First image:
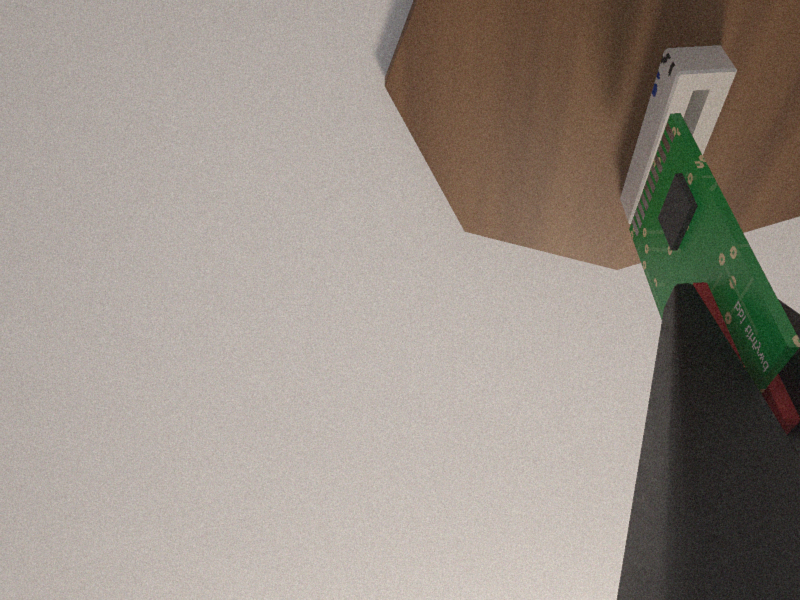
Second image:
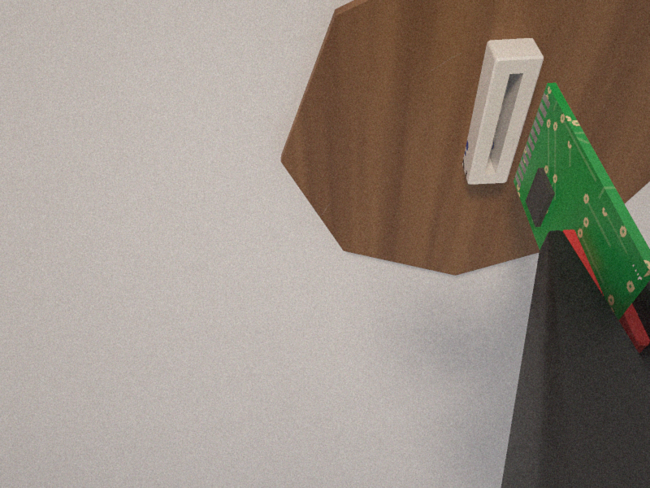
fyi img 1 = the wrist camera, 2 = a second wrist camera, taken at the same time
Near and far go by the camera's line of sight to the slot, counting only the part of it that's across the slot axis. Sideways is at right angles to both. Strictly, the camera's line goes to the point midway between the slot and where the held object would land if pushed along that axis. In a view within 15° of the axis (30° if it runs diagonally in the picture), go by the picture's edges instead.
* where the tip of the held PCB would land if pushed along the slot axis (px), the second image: (527, 124)
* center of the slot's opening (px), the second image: (502, 128)
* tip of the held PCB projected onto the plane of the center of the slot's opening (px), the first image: (646, 161)
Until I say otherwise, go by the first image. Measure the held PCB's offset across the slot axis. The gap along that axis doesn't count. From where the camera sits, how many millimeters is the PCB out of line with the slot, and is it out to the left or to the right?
4.7 mm, to the left
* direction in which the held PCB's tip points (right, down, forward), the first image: [-0.02, -0.77, 0.63]
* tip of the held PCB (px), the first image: (652, 175)
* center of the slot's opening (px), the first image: (677, 156)
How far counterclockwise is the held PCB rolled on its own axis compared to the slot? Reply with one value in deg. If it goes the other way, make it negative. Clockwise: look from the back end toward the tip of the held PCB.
-1
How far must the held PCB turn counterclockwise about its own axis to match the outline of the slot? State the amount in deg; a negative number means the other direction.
1
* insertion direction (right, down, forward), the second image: [-0.02, -0.76, 0.65]
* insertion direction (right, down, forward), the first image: [-0.02, -0.77, 0.63]
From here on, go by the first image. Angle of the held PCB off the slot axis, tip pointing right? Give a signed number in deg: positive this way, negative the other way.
0
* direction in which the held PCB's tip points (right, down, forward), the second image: [-0.02, -0.76, 0.65]
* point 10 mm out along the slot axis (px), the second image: (514, 159)
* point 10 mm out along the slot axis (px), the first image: (695, 195)
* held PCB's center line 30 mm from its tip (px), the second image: (583, 248)
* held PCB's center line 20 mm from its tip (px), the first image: (689, 263)
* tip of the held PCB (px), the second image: (532, 135)
